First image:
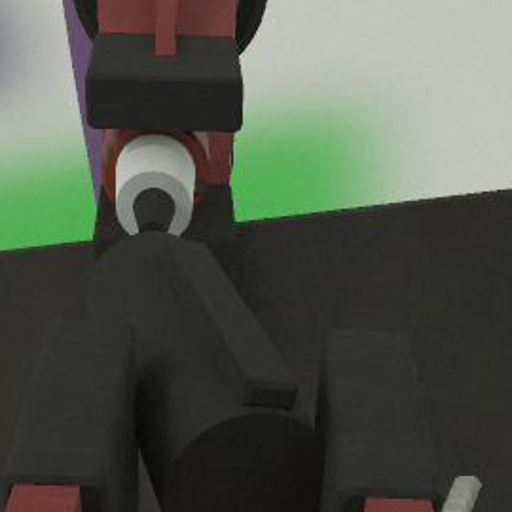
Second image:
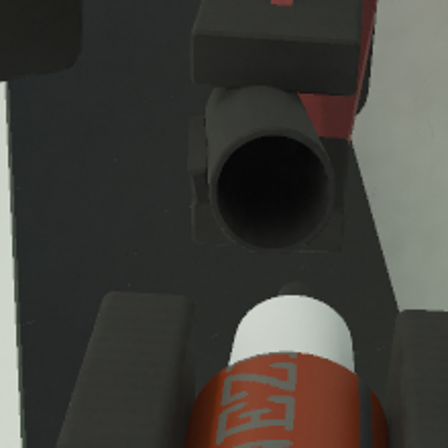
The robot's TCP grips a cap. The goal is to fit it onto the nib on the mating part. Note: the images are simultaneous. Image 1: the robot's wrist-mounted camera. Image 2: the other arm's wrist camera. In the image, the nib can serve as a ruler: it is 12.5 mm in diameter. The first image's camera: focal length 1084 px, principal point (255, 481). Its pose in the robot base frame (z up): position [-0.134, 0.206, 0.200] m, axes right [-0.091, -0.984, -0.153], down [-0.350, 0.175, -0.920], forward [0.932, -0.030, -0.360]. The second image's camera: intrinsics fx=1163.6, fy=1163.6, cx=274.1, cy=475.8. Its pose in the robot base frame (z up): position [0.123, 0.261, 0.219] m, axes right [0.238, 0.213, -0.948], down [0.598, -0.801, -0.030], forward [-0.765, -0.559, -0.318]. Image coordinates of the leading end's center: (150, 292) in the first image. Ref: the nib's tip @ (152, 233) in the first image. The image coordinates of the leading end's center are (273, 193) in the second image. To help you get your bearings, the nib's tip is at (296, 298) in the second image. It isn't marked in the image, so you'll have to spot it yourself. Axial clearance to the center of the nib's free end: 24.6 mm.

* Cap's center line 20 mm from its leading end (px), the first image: (184, 360)
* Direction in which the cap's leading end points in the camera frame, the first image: [-0.26, -0.51, 0.82]
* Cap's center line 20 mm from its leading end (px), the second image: (264, 156)
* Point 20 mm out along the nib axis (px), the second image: (301, 210)
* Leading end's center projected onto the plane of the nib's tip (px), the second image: (262, 298)
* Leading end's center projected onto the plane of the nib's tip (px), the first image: (154, 210)

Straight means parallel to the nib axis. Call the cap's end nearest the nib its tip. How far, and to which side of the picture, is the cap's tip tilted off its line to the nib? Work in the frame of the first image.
11° to the left

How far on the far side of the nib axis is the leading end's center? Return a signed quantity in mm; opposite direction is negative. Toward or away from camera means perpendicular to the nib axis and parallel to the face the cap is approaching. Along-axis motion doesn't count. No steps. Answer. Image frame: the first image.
-3

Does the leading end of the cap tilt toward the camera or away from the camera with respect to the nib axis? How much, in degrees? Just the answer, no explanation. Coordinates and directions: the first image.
6° away

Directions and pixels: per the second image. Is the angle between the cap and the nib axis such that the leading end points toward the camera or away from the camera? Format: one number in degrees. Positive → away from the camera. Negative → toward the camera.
-12
